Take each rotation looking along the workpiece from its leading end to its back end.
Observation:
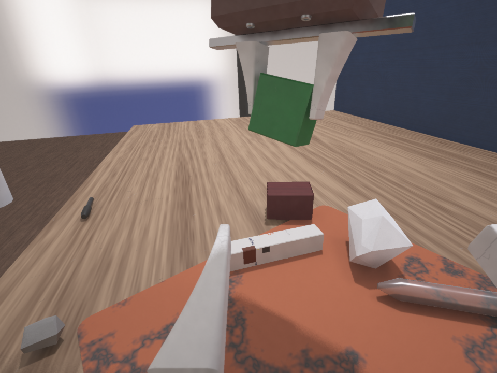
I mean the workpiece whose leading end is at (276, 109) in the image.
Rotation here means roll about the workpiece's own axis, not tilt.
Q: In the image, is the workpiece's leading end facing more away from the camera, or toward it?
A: Toward
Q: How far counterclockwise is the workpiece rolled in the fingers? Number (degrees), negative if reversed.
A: -11
